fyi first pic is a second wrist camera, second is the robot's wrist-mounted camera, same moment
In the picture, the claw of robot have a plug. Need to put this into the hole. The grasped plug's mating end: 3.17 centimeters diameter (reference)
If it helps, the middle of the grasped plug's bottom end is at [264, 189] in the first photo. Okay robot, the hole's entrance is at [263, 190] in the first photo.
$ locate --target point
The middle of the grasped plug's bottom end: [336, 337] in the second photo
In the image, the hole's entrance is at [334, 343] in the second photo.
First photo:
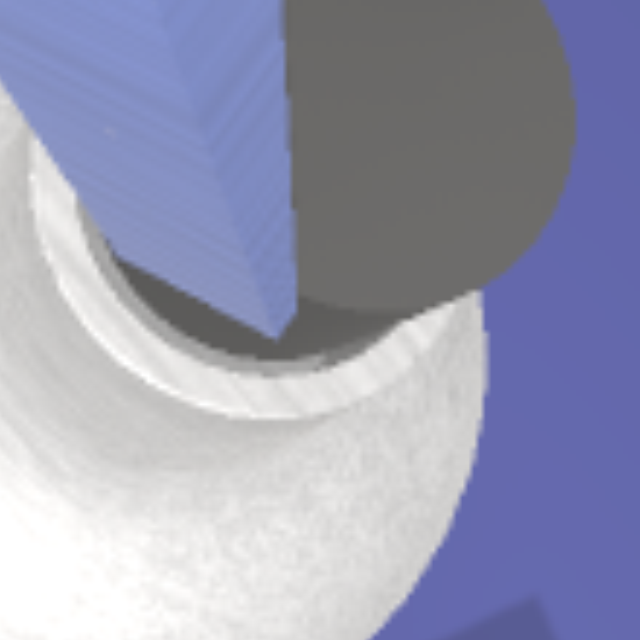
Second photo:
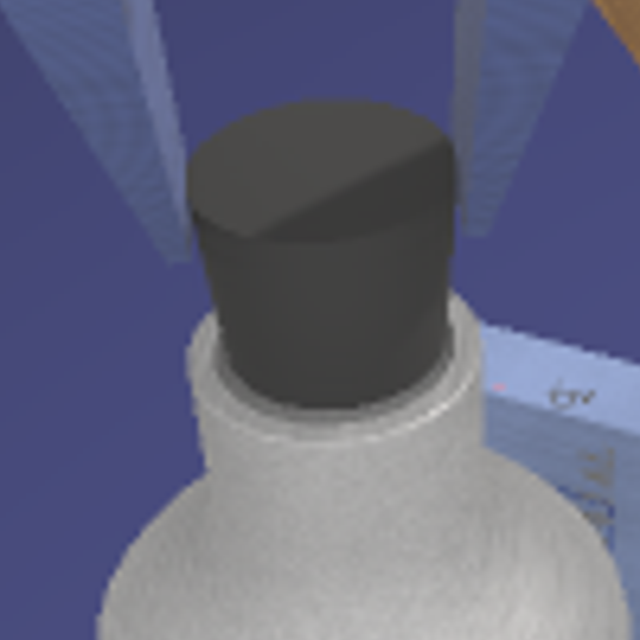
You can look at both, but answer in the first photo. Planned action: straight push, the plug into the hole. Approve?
Yes. It's lined up and straight, so slide it straight in.
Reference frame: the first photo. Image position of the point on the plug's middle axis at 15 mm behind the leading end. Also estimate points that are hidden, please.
[319, 137]
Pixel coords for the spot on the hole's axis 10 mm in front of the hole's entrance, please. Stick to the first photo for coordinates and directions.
[298, 156]
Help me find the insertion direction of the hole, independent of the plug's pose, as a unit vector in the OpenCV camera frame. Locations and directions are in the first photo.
[-0.36, 0.19, 0.91]
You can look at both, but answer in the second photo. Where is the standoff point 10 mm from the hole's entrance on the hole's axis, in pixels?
[328, 283]
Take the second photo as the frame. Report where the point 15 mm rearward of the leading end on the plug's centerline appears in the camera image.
[327, 244]
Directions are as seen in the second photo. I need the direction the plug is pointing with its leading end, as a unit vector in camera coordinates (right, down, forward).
[0.04, 0.76, 0.65]
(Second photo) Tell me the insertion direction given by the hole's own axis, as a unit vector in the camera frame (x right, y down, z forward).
[0.04, 0.76, 0.65]
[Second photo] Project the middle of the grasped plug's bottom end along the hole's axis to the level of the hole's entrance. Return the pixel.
[336, 343]
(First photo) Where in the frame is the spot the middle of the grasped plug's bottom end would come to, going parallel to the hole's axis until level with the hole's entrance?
[261, 193]
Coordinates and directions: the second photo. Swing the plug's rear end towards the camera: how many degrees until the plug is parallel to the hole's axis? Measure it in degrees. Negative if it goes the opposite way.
0.0
